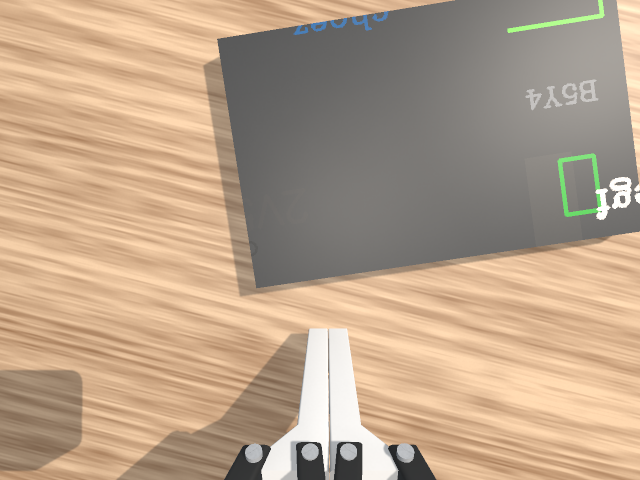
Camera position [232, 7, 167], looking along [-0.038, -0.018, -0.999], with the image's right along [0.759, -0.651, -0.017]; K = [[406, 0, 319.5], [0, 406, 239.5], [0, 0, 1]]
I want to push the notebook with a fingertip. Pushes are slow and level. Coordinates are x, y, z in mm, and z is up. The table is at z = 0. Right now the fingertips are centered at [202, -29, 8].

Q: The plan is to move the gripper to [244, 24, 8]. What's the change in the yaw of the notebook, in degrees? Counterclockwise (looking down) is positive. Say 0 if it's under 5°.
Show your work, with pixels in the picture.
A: The push goes from [328, 343] to [319, 171].
In the picture, it goes mostly up.
The center of mass is at [426, 138].
The push's line passes left of the center of mass.
Pushing up, left of the center of mass, turns it clockwise.
Answer: -23
